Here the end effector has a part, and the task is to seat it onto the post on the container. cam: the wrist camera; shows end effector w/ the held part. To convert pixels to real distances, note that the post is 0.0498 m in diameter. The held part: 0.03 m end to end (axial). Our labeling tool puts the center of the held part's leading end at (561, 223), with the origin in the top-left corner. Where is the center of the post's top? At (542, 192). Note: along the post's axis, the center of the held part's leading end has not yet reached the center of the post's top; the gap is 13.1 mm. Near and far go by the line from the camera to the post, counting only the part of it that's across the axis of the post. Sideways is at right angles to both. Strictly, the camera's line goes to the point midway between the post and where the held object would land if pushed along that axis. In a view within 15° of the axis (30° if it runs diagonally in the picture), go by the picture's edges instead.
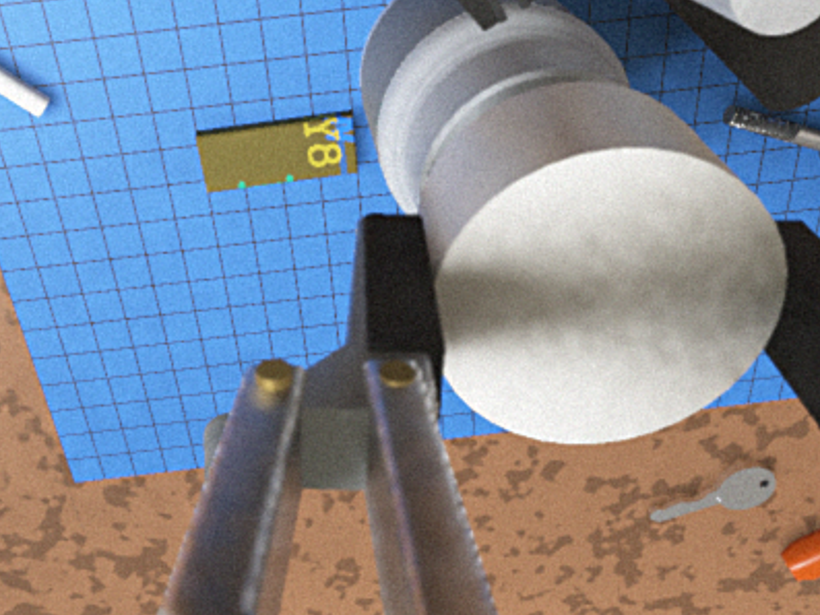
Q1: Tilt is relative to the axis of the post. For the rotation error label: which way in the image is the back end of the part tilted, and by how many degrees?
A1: Left, 4°
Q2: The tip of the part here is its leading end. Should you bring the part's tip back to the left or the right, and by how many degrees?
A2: The left, 4°
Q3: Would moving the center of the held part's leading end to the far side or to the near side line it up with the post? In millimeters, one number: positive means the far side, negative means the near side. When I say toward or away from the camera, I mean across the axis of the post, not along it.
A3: 0
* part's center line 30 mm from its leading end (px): (604, 311)
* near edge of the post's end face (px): (482, 100)
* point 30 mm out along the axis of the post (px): (591, 267)
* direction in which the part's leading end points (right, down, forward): [0.02, -0.51, 0.86]
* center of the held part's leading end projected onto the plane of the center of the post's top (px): (542, 193)
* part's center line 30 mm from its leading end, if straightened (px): (619, 310)
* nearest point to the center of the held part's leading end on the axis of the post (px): (562, 221)
